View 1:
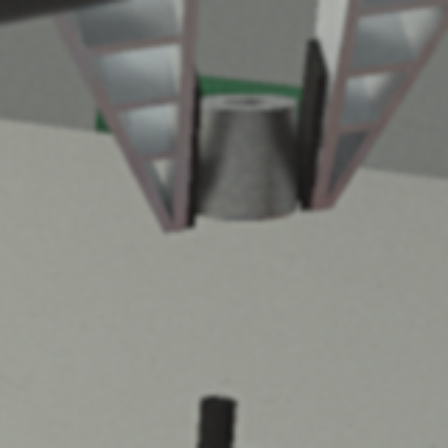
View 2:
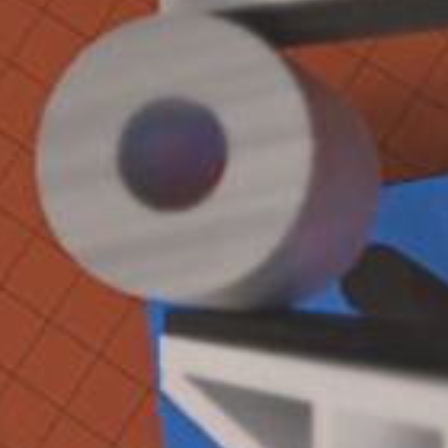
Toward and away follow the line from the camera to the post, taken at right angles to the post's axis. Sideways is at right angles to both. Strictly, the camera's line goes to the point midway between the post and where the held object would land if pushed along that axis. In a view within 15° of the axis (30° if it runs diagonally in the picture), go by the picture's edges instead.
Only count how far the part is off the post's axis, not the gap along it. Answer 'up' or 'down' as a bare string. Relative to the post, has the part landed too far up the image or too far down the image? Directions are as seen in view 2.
up
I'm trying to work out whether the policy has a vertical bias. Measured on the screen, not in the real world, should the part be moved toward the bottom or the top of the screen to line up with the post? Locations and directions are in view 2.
Bottom
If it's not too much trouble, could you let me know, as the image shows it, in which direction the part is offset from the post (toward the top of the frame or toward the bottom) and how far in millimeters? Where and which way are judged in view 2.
Toward the top of the frame, 1.6 mm
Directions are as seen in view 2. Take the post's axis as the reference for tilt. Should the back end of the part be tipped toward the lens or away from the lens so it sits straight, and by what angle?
Away from the lens, 2°
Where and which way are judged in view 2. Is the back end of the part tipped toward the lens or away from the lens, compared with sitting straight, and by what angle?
Toward the lens, 2°
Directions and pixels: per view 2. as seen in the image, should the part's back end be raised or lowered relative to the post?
it should be raised.
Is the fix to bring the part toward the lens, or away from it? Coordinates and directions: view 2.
Toward the lens, 1.4 mm.
